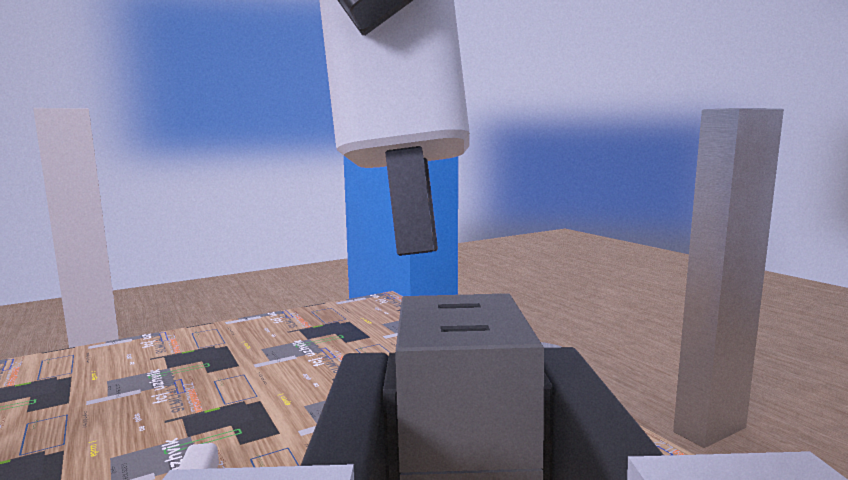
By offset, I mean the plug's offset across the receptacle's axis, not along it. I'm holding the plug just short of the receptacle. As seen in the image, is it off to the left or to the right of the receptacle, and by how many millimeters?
To the left, 7.2 mm

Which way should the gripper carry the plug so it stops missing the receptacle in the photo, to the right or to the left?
It should carry it to the right.

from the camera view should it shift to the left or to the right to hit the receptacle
to the right

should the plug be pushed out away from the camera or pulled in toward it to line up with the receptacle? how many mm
pulled in toward the camera, 8.5 mm

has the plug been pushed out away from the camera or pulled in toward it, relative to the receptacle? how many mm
pushed out away from the camera, 8.5 mm

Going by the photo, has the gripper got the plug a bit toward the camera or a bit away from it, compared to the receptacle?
A bit away from the camera, 8.5 mm.

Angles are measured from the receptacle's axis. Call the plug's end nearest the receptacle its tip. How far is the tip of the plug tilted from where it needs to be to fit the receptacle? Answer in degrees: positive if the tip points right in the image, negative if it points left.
+5°

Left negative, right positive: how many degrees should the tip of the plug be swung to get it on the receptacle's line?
-5°

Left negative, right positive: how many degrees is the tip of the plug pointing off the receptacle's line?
5°

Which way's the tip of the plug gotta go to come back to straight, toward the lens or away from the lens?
Away
